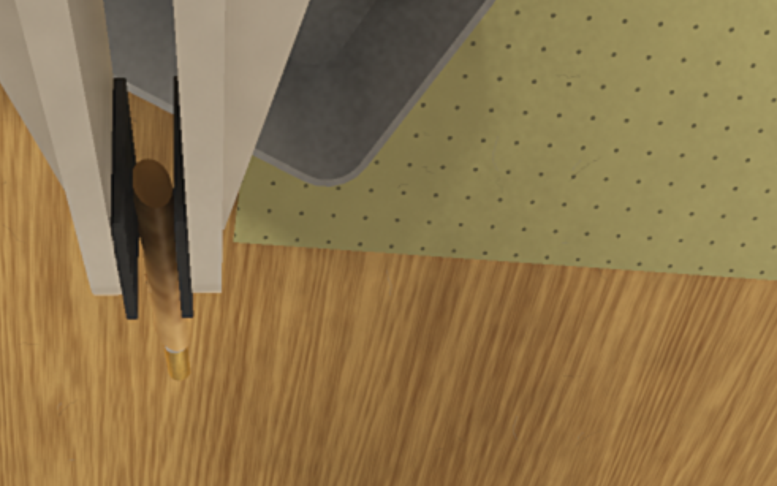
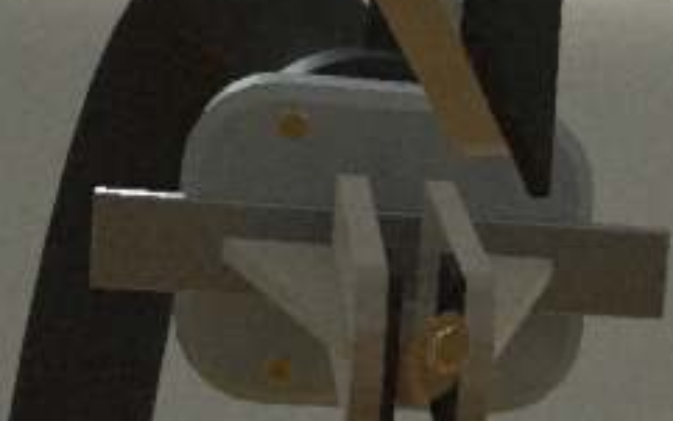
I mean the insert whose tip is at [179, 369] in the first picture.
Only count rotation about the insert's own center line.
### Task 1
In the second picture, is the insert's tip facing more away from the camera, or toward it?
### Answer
toward
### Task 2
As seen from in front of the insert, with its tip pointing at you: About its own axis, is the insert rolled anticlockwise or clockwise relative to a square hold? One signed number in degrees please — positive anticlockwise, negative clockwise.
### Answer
-13
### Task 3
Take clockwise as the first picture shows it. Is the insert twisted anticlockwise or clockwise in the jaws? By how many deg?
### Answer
13° anticlockwise
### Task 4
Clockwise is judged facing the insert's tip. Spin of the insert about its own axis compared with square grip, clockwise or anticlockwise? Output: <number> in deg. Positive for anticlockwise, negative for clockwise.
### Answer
-13
